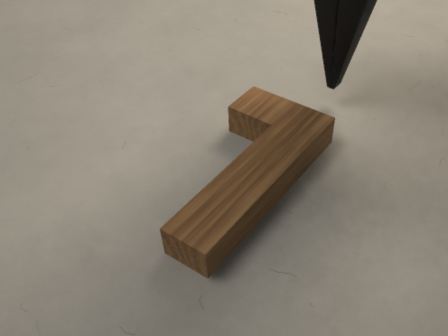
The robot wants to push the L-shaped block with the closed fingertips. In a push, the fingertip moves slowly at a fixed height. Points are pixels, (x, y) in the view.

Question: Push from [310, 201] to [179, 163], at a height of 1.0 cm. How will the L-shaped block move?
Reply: It slides, and turns clockwise by about 45° (seen from above).
